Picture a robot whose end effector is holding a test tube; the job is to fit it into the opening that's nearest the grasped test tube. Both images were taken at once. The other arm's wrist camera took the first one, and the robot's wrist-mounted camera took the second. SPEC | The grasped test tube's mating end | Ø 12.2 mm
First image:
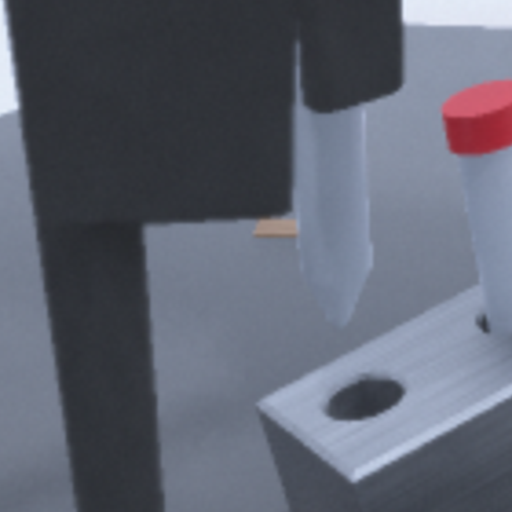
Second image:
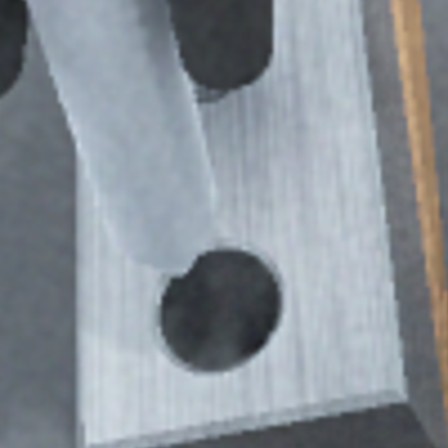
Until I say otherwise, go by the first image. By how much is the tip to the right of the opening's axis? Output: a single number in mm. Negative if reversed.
-1
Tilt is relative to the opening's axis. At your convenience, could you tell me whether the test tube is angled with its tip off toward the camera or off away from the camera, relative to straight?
Away
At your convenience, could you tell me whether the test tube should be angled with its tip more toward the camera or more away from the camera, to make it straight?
Toward
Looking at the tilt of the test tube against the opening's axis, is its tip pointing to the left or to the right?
left
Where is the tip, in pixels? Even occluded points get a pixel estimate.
(339,322)
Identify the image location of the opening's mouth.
(363,395)
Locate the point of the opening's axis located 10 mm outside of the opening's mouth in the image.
(351,349)
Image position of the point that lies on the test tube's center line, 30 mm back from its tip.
(329,161)
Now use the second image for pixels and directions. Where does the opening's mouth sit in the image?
(217,304)
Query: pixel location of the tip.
(177,264)
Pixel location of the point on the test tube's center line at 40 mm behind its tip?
(115,53)
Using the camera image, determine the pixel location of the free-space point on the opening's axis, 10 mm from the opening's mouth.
(193,275)
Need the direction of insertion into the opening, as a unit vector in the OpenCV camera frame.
[0.16, 0.55, 0.82]
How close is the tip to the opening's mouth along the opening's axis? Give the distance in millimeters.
16 mm
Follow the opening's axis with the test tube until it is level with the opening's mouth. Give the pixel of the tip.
(216,311)
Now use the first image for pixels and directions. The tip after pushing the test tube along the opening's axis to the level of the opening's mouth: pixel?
(359,397)
